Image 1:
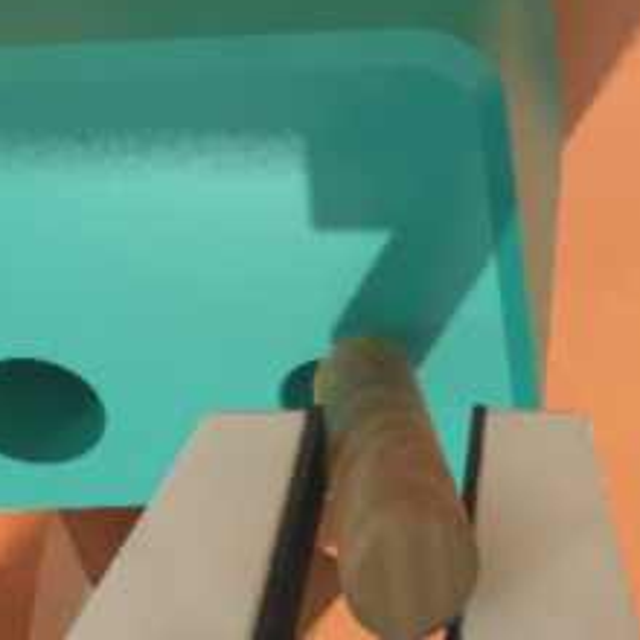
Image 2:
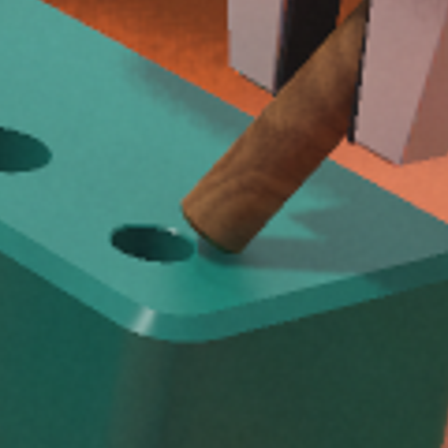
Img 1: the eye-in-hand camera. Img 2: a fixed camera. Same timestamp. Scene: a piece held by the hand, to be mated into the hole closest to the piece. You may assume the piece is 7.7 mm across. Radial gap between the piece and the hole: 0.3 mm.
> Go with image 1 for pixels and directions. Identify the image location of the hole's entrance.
(333, 399)

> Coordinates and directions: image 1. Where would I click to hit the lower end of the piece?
(363, 381)

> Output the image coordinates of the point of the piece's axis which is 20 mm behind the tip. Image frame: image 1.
(388, 478)

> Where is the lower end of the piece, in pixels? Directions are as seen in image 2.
(206, 232)

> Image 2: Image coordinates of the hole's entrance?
(153, 242)

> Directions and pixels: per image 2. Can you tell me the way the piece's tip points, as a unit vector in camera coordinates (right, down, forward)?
[-0.60, 0.73, 0.32]

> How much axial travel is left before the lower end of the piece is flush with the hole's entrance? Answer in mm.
1.8 mm

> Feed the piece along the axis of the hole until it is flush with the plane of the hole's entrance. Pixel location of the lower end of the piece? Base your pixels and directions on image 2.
(203, 248)

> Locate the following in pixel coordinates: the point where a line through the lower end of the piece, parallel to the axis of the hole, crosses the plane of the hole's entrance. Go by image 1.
(367, 363)

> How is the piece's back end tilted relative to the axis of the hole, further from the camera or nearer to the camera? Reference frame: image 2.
further

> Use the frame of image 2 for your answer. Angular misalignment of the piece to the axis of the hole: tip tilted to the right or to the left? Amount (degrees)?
31.3 degrees left

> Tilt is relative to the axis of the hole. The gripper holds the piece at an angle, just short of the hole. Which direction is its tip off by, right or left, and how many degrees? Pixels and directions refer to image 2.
Left, 31.3 degrees

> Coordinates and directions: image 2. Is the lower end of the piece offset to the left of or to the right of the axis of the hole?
right

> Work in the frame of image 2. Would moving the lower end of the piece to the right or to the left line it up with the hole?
left

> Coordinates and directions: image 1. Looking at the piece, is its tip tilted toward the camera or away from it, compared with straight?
away

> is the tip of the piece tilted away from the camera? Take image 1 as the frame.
yes

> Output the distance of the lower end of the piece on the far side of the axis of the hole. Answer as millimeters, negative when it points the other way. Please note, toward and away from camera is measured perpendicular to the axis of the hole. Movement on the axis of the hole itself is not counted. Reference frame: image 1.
-4.5

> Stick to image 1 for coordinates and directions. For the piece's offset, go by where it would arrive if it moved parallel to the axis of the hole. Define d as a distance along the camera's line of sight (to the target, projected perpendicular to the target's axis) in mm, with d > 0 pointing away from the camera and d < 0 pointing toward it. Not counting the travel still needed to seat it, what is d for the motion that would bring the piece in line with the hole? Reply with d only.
4.5
